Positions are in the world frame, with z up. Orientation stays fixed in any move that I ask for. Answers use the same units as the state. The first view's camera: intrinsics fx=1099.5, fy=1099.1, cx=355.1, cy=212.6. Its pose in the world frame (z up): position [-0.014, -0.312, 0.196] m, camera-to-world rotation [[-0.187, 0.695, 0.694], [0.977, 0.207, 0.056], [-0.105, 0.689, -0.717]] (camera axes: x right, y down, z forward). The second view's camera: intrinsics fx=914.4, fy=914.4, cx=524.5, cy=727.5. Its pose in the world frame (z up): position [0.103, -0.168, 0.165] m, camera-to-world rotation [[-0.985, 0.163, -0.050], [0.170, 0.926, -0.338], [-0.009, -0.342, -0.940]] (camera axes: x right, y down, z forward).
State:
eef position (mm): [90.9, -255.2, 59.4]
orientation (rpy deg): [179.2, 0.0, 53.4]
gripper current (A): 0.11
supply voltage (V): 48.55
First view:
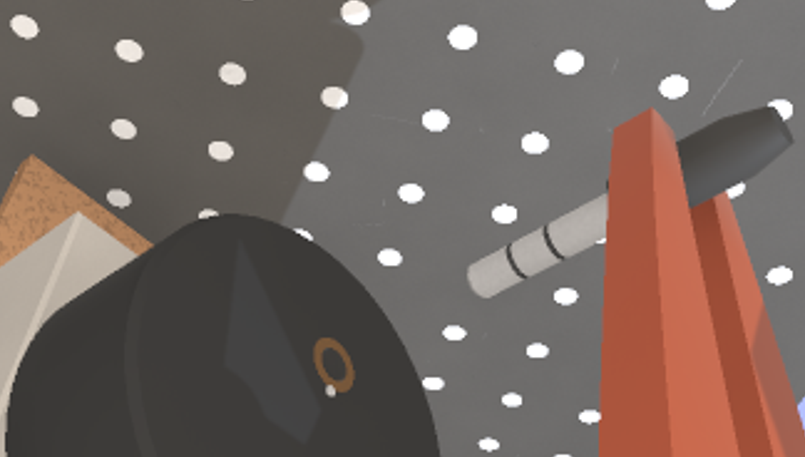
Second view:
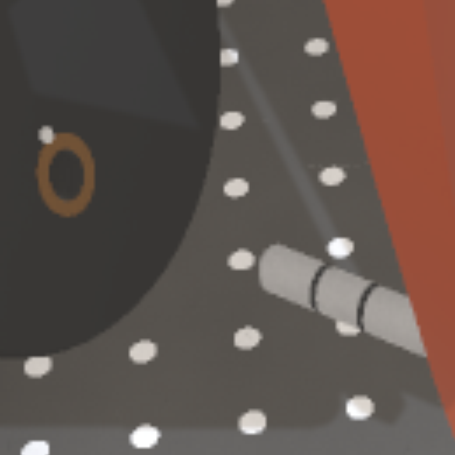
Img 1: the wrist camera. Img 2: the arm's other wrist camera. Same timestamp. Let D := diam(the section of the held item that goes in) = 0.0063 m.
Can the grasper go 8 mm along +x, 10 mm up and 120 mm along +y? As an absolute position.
[98.9, -135.2, 69.4]
